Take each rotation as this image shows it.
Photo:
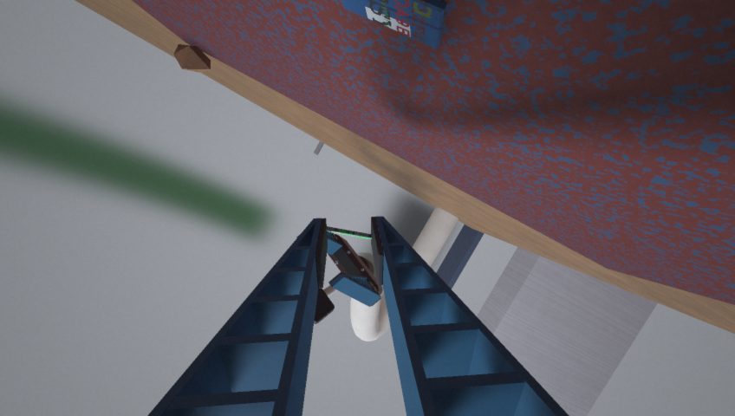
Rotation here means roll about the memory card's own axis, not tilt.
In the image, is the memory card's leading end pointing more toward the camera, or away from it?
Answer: away
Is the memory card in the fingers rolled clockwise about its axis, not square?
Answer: yes
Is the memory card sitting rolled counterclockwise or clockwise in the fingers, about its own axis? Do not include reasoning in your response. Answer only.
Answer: clockwise
